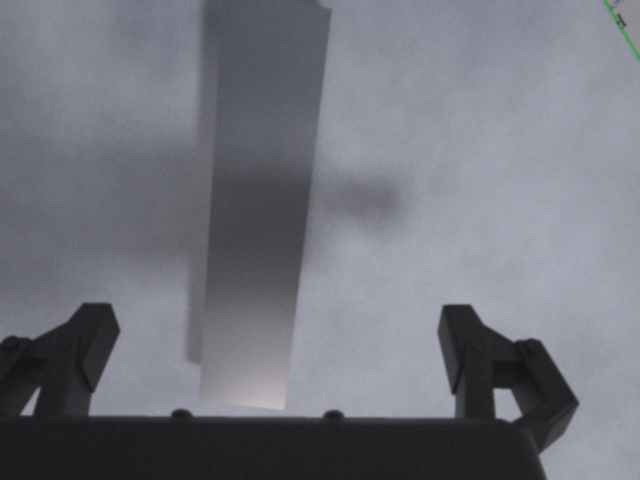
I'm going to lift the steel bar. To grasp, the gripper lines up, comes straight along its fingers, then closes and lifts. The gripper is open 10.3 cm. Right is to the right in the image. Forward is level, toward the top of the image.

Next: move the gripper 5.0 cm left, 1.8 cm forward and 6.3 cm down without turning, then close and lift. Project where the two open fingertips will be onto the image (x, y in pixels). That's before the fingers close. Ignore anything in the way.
(51, 212) and (292, 212)

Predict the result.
A finger hits the steel bar on the way in.

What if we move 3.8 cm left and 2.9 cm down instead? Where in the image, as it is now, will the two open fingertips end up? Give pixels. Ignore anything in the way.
(47, 281) and (321, 282)

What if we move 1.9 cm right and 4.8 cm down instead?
(207, 265) and (459, 266)

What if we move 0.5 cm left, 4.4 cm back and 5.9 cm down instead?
(166, 346) and (392, 347)

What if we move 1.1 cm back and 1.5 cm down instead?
(137, 326) and (427, 328)

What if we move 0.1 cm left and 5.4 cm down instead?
(164, 259) and (409, 260)

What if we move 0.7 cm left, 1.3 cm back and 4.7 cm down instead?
(146, 294) and (395, 295)

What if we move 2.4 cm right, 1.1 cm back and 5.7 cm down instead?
(226, 281) and (465, 282)

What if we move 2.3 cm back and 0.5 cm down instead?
(130, 371) and (430, 373)
